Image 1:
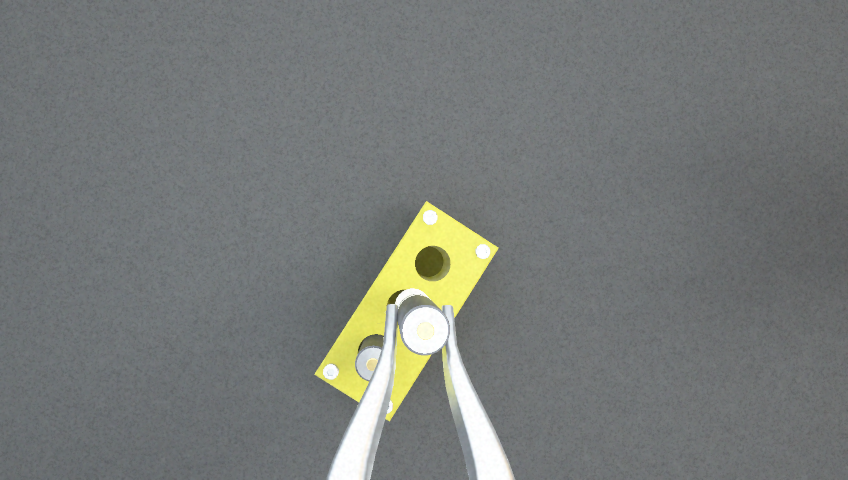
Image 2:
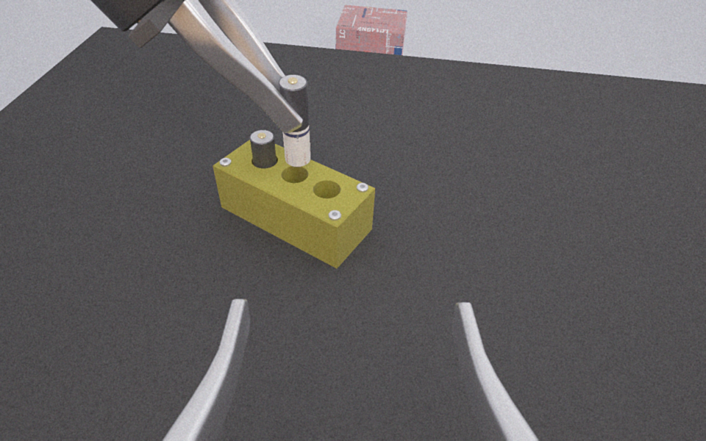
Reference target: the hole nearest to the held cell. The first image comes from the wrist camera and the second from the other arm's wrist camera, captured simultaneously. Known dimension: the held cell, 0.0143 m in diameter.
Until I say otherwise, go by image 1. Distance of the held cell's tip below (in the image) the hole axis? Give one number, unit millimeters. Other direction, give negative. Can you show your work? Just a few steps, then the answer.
Tip at x=412, y=305, hole at x=404, y=307
Gap along the axis ≈ 14.2 mm
Pushed straight in, it lands at x=411, y=301
Its miss has a component of 6.2 px toward the top of the picture
Scale that way ≈ 2.25 px/mm
Offset = 6.2 / 2.25 = 2.8 mm
Answer: -2.8
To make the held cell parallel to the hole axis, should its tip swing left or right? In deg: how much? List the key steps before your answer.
Tip at x=412, y=305
50 mm back along its center line: x=425, y=330
If it were straight, that would be at x=416, y=330
The difference has a component of 9.1 px right
At about 3.54 px/mm, that's 9.1 / 3.54 = 2.6 mm
Its rear end leans asin(2.6 / 50) = 3° that way, so its tip points left
Answer: right, 3°
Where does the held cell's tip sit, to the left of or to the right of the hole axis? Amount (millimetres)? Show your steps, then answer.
Tip at x=412, y=305, hole at x=404, y=307
Gap along the axis ≈ 14.2 mm
Pushed straight in, it lands at x=411, y=301
Its miss has a component of 7.0 px right
Scale that way ≈ 2.24 px/mm
Offset = 7.0 / 2.24 = 3.1 mm
Answer: right, 3.1 mm
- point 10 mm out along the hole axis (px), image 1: x=404, y=311
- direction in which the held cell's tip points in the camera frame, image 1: [-0.10, 0.03, 0.99]
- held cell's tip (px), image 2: x=297, y=158
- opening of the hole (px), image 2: x=294, y=174
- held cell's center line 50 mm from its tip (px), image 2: x=292, y=81
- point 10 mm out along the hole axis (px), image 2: x=294, y=161
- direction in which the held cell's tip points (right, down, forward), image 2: [-0.04, 0.67, 0.74]
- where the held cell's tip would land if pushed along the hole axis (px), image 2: x=299, y=177
